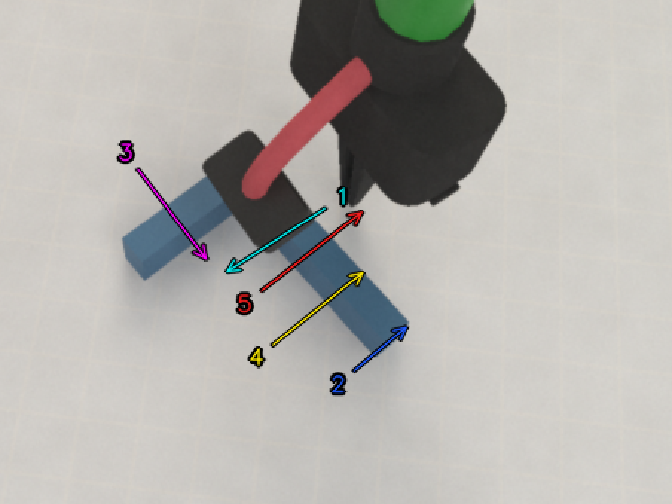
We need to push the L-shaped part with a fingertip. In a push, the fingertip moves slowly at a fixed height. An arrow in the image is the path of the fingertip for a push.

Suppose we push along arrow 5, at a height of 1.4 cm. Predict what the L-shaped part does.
It slides, and turns counterclockwise by about 25° (seen from above).
